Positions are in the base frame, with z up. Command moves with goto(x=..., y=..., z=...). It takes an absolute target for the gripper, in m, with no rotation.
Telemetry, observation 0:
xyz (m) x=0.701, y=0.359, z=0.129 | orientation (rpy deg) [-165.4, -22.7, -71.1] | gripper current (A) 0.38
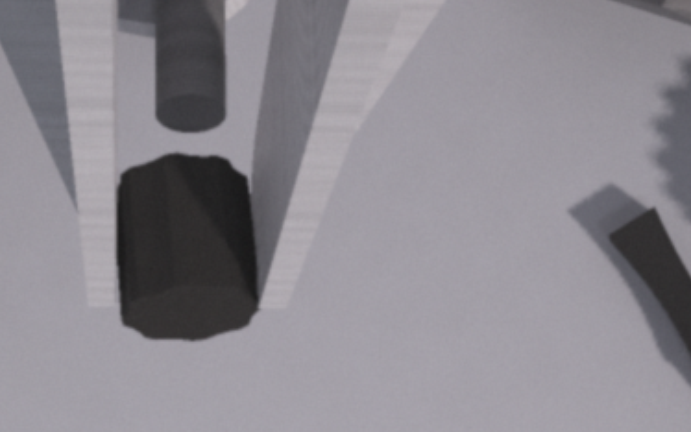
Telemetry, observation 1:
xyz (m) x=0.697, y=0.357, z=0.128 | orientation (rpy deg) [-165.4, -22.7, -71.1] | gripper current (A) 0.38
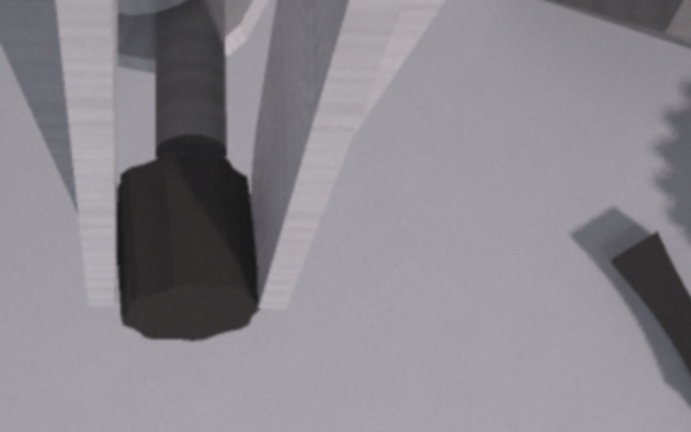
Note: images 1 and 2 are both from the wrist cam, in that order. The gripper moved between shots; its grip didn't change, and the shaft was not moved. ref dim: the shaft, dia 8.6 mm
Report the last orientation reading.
[-165.4, -22.7, -71.1]

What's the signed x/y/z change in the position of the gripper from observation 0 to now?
x=-0.004, y=-0.002, z=-0.001
